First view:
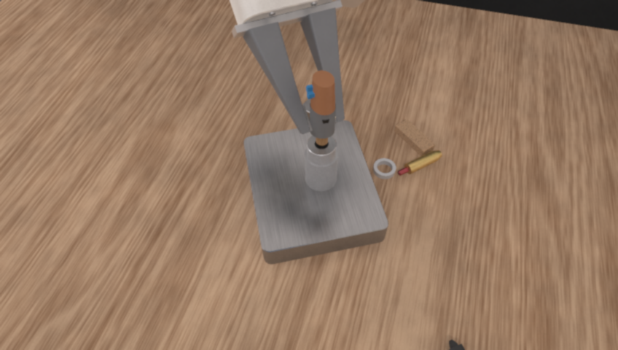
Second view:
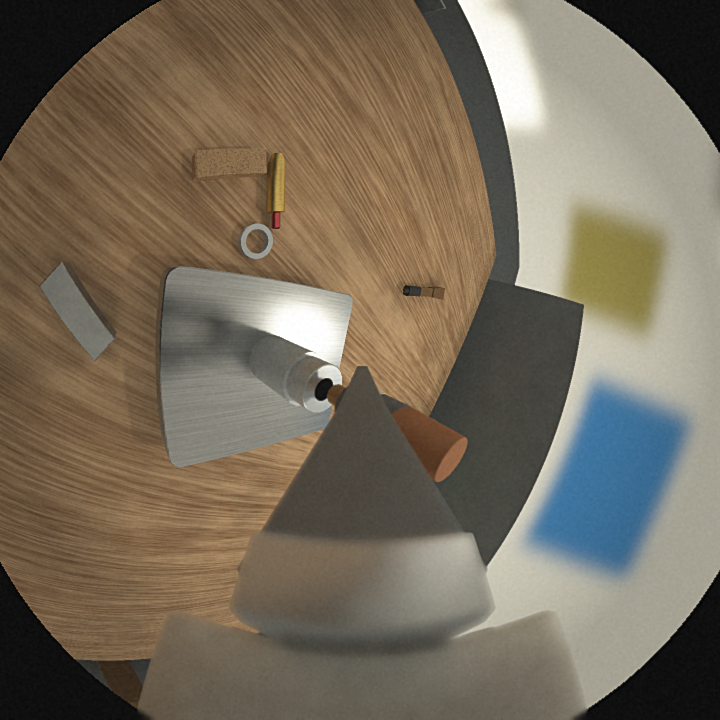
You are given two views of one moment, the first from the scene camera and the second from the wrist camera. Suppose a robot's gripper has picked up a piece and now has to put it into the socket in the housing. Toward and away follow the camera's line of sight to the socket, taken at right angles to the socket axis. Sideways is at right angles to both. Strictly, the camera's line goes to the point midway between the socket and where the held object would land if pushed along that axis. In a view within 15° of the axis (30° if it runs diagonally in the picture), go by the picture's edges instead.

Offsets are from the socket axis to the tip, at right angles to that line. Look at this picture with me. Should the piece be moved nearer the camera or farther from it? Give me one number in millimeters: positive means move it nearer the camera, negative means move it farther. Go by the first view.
-2.2 mm
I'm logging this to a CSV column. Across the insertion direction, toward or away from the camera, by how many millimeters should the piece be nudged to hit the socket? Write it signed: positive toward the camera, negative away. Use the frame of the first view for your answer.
-2.2
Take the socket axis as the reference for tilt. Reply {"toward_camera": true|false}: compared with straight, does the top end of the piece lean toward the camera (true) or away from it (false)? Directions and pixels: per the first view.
{"toward_camera": false}
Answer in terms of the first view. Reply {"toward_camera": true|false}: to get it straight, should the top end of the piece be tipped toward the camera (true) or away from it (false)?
{"toward_camera": true}
